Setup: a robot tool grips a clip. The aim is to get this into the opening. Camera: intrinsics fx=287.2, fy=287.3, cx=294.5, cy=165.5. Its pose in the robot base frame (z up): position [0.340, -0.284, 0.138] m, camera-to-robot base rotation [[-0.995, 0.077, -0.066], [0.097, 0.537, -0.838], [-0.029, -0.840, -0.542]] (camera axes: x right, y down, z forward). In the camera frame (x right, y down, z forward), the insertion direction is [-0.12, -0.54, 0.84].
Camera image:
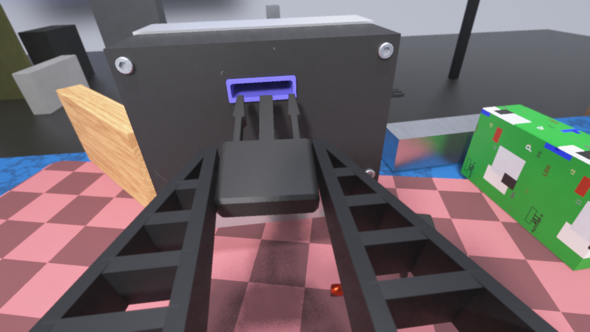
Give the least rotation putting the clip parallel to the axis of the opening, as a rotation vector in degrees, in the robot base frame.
[16, 0, 3]
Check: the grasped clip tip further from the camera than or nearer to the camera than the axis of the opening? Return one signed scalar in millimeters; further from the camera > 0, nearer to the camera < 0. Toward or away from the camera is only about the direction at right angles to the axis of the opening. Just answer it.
1.6
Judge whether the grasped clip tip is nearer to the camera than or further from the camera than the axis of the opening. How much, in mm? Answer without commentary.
1.6 mm further
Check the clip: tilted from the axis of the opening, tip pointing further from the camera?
No
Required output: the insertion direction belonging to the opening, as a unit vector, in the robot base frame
[0.02, -1.00, 0.00]
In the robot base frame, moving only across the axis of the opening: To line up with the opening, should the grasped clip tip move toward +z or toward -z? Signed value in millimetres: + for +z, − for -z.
1.6
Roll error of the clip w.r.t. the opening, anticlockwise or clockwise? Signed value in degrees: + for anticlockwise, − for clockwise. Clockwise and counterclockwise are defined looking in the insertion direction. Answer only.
-1
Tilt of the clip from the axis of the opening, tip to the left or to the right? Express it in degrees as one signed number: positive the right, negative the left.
3
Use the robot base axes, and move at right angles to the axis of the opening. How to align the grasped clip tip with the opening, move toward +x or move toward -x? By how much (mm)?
1.3 mm +x
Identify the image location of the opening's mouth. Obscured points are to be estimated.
[262, 89]
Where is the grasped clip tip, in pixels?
[266, 100]
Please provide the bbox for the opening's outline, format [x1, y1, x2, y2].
[229, 80, 293, 99]
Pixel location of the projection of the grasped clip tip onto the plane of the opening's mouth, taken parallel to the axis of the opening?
[265, 93]
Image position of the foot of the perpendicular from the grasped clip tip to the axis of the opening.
[262, 96]
